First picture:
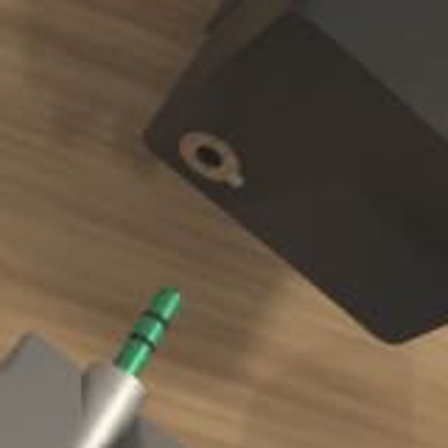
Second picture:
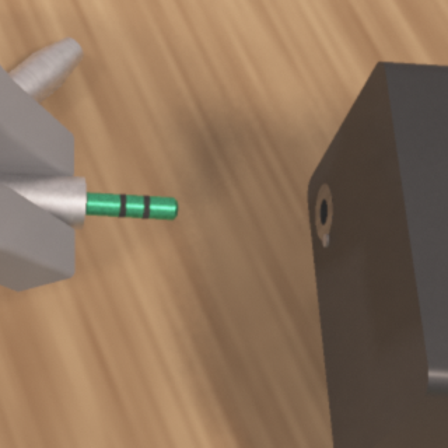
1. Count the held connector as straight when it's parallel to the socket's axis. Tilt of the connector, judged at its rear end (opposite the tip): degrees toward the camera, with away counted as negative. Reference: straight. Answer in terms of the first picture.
-2°
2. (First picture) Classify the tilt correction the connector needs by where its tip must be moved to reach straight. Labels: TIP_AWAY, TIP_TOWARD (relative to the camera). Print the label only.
TIP_AWAY
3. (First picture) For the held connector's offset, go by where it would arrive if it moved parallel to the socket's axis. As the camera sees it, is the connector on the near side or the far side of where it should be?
the near side
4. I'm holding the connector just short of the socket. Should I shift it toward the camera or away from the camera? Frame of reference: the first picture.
I should shift it away from the camera.
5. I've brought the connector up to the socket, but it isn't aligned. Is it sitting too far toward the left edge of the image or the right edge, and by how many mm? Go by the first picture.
The right edge, 5.0 mm
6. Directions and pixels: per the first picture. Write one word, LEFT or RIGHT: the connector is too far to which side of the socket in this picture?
RIGHT
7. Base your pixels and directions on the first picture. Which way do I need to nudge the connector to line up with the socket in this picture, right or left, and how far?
Left, 5.0 mm
